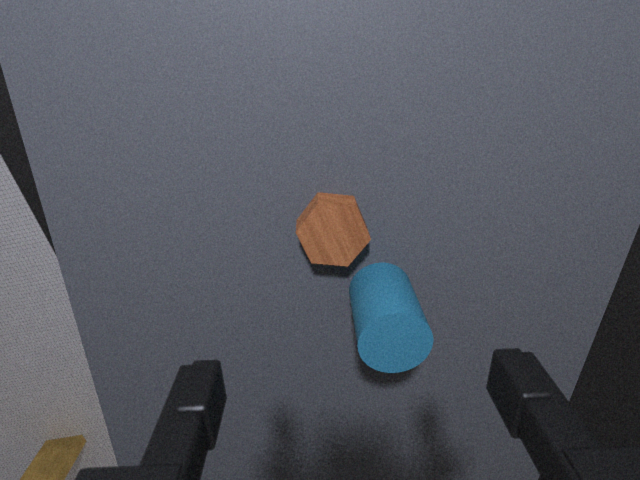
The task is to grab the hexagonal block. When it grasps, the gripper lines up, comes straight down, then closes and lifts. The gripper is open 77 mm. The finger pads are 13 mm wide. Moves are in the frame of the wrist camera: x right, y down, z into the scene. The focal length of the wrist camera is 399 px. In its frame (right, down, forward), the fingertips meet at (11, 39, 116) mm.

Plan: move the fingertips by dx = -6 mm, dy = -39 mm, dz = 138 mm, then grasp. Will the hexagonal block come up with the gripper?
Yes
